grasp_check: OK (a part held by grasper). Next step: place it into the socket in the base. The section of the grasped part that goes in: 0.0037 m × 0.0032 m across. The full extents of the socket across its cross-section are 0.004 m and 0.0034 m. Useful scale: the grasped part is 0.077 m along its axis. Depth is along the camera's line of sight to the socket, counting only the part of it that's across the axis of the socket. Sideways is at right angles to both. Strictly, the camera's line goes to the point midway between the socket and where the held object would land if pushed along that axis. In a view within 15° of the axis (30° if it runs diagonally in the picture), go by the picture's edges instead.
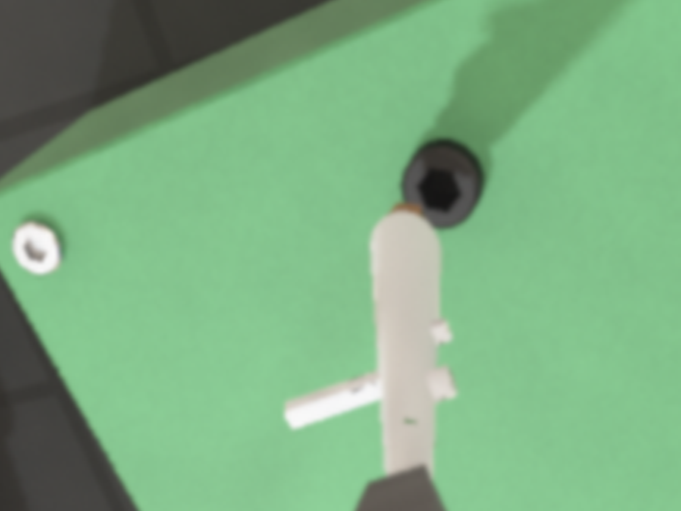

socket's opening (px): (439, 190)
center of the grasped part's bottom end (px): (405, 221)
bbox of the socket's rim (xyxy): [417, 167, 461, 212]

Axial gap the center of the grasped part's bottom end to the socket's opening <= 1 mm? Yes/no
no
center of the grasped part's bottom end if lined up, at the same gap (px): (426, 212)
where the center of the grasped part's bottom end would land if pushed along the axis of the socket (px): (419, 199)

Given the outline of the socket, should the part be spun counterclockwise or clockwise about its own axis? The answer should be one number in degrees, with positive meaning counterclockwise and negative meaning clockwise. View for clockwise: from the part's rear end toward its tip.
3

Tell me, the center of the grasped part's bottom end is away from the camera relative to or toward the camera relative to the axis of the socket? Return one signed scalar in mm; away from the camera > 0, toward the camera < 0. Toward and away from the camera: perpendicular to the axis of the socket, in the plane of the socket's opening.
1.6

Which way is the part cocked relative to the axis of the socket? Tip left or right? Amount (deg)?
left, 15°

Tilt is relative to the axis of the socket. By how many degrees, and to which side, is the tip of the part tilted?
15° to the left

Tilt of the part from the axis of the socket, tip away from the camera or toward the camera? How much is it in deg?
toward, 1°
